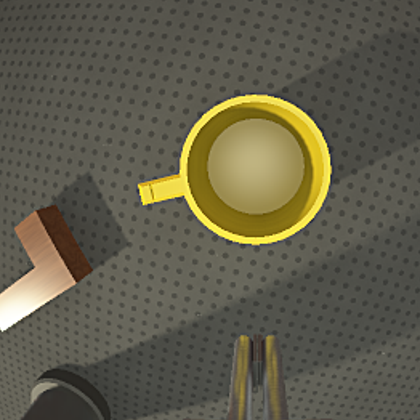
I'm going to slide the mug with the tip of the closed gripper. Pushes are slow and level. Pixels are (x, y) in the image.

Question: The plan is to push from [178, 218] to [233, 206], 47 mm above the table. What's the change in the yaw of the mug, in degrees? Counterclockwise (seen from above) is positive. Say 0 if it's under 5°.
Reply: 24
